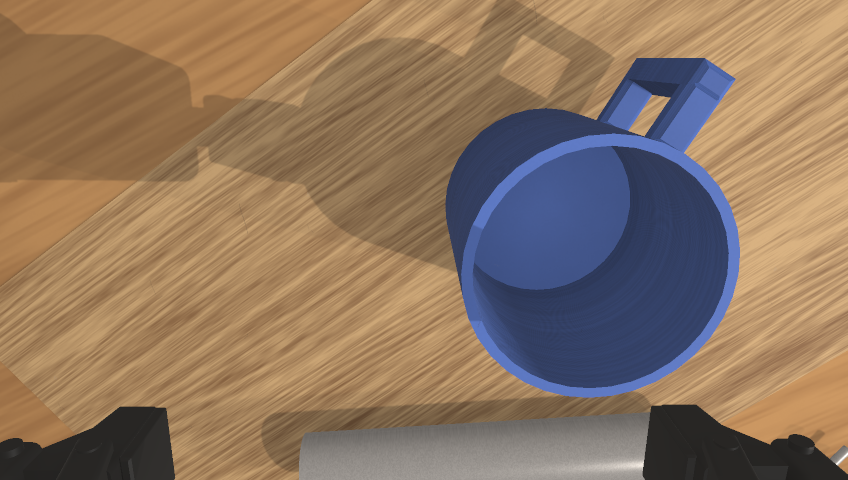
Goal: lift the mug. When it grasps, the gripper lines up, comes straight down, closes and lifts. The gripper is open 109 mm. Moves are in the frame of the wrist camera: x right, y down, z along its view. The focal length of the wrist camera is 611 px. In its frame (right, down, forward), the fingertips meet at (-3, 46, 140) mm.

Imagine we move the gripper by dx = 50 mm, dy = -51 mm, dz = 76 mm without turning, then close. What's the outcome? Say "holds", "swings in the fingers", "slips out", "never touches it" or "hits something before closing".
holds

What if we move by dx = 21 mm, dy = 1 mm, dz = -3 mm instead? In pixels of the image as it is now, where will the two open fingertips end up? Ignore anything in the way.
(261, 449) and (743, 447)

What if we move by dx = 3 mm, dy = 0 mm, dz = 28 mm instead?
(226, 408) and (621, 407)
